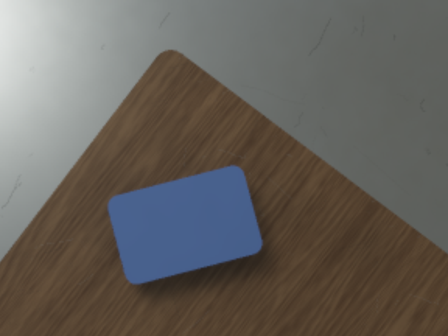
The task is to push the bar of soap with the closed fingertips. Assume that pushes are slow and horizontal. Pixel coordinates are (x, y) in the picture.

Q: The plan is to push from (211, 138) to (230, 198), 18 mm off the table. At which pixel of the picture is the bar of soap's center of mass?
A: (182, 224)

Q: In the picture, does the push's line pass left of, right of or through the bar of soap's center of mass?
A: Right of it

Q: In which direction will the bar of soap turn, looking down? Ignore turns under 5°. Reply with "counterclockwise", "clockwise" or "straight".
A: clockwise
